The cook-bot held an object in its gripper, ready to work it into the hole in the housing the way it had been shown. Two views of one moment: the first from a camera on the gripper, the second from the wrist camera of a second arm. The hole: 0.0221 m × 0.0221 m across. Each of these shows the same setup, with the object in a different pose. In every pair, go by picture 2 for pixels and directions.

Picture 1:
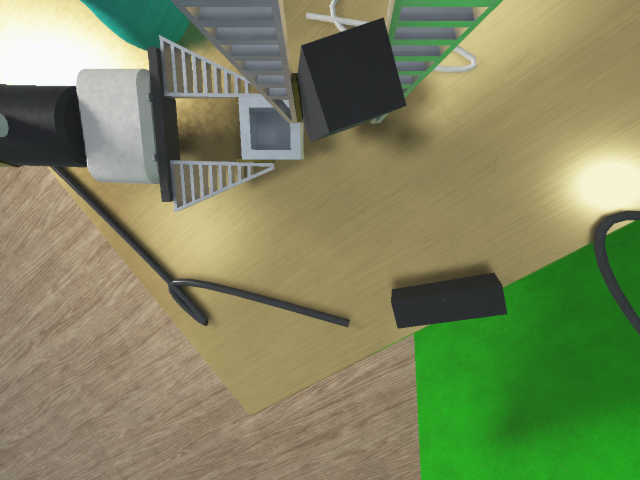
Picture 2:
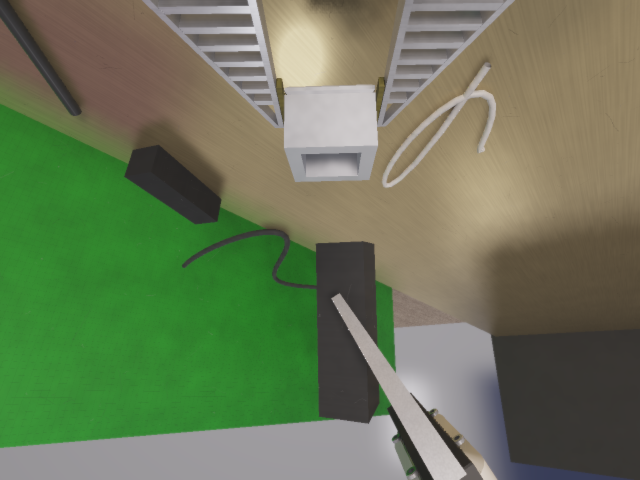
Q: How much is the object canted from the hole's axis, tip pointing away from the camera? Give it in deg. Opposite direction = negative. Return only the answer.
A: -7
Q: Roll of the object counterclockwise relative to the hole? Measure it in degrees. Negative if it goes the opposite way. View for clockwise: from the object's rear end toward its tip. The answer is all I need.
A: +19
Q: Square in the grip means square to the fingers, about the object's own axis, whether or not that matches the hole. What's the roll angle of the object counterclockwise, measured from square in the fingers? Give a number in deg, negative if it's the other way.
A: +19

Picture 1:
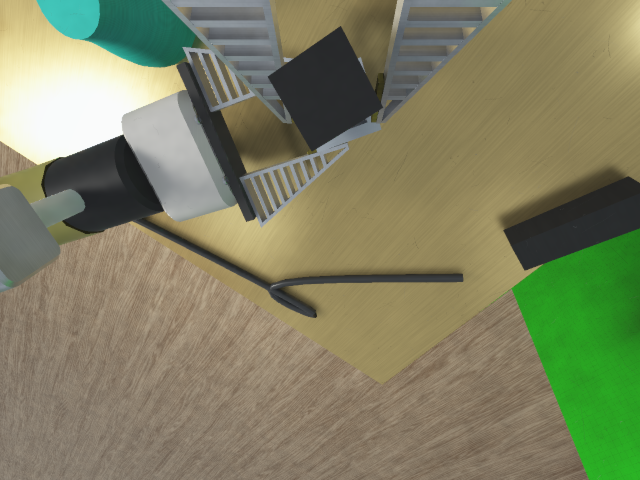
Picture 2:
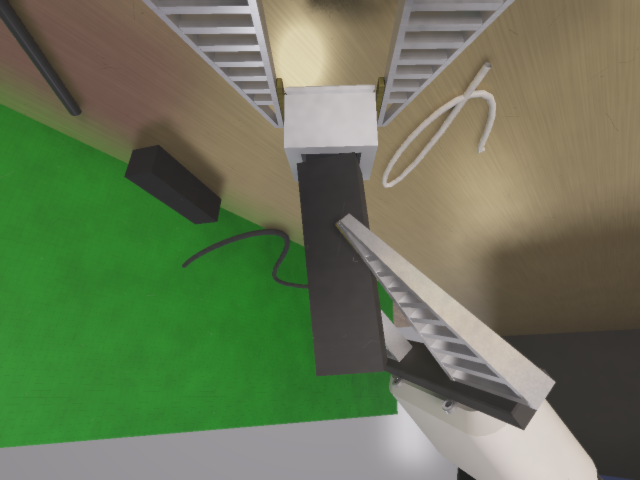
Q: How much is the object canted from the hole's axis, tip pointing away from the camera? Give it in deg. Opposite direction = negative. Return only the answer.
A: 0
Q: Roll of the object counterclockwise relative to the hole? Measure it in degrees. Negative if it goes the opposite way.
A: +11
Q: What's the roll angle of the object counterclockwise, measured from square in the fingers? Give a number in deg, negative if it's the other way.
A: +31

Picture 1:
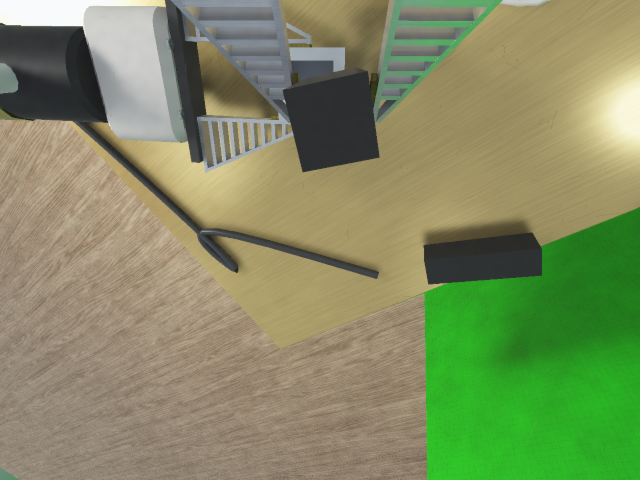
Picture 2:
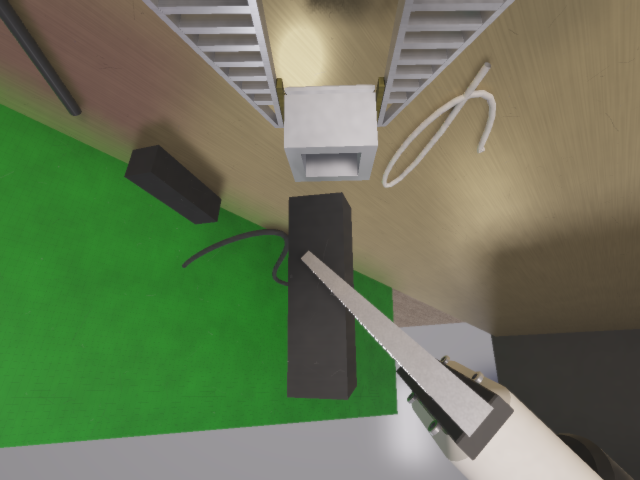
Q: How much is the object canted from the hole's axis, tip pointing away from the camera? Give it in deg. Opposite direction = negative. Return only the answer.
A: 0
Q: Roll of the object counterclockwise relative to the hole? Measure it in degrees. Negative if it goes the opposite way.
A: +12
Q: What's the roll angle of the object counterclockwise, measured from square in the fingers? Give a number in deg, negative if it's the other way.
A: +12

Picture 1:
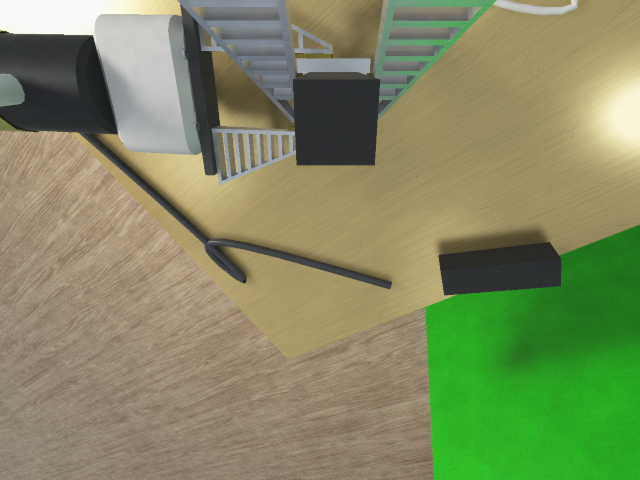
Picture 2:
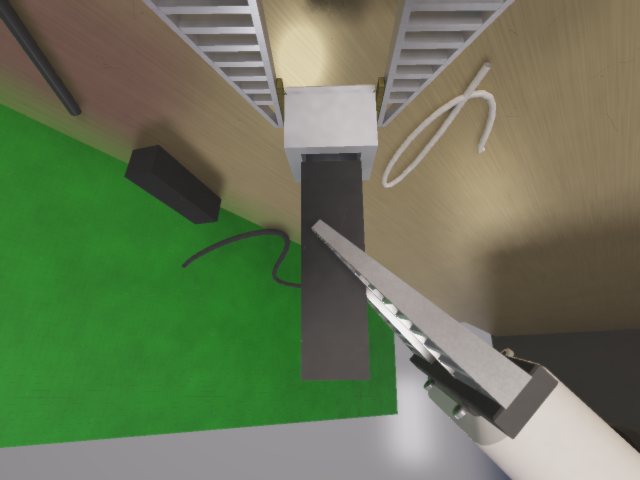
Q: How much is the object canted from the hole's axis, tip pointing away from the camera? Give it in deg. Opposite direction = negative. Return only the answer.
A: 0
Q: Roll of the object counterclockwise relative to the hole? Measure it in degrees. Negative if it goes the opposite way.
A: 0
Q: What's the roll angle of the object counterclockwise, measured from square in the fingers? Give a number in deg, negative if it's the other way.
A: 0

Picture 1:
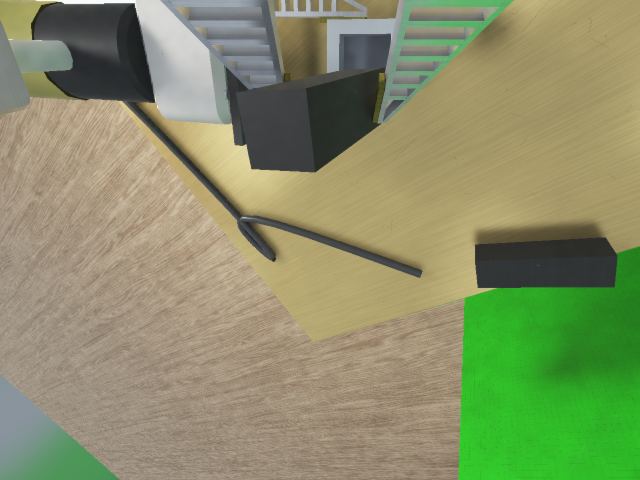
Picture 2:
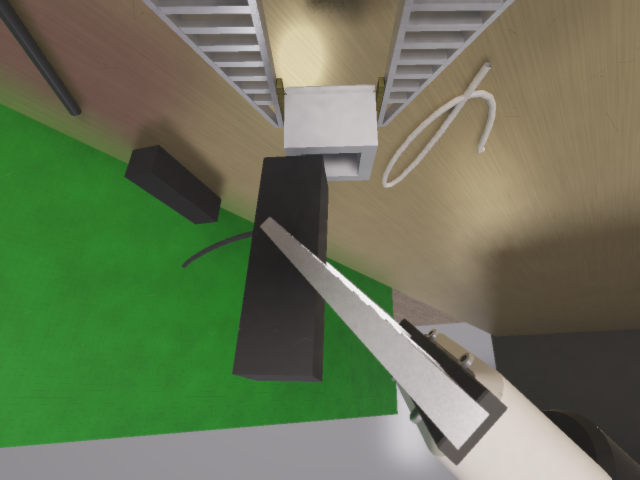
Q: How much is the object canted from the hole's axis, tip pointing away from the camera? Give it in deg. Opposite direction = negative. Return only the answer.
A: +15
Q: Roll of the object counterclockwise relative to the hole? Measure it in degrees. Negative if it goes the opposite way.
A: +5
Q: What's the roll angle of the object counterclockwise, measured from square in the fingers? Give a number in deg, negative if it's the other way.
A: +6

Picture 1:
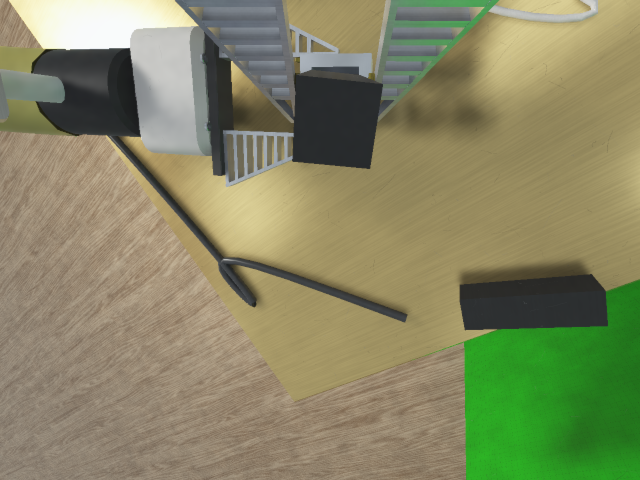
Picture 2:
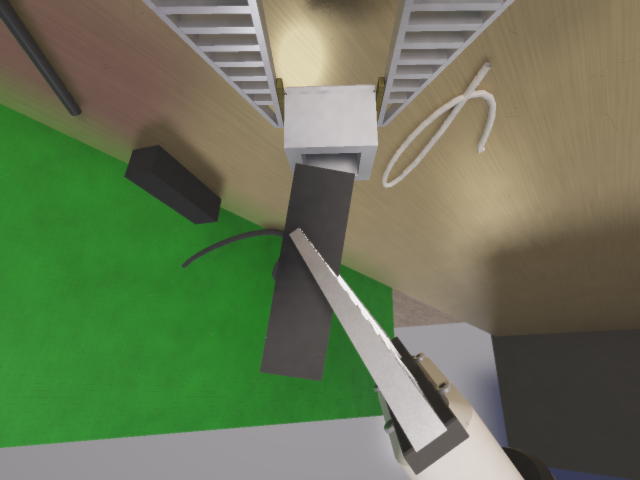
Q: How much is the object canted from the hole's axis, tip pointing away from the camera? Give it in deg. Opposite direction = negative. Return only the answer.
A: -8
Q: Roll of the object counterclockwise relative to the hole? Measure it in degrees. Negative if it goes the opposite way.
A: -5
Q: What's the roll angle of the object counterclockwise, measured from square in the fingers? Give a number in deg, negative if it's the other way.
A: -5
